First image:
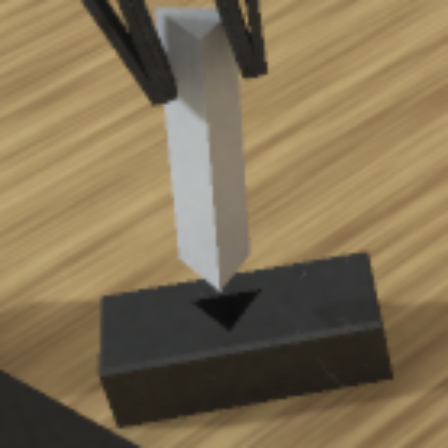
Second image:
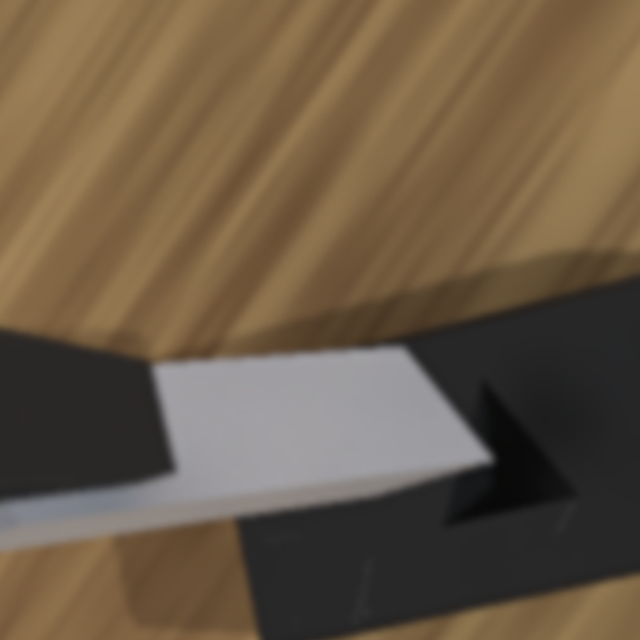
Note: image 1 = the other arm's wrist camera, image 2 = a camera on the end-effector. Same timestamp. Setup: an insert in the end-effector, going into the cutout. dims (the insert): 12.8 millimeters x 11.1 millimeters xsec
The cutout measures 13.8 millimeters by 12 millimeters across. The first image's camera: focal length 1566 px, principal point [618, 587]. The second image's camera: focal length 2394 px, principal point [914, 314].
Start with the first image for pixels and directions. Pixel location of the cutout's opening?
[227, 307]
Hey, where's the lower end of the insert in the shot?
[216, 268]
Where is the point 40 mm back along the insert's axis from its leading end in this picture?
[200, 63]
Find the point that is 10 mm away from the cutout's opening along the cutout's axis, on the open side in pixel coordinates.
[215, 263]
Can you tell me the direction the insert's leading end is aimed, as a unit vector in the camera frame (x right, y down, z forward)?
[-0.11, 0.71, 0.70]
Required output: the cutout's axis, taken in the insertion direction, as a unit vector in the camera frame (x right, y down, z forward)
[0.05, 0.69, 0.72]
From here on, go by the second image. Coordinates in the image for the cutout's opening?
[501, 467]
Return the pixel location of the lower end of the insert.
[422, 434]
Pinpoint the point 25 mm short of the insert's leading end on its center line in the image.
[200, 460]
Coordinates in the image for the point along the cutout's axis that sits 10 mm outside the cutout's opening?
[441, 474]
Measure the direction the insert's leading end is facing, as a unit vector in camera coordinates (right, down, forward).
[0.47, -0.03, 0.88]
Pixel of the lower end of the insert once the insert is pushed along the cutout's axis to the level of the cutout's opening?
[489, 427]
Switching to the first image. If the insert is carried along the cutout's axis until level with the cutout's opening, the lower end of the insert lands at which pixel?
[230, 317]
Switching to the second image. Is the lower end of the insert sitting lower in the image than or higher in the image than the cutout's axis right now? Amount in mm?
higher, 4 mm
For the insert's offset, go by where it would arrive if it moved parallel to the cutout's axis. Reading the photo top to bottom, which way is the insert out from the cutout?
Toward the top
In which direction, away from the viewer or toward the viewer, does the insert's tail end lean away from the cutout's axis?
away
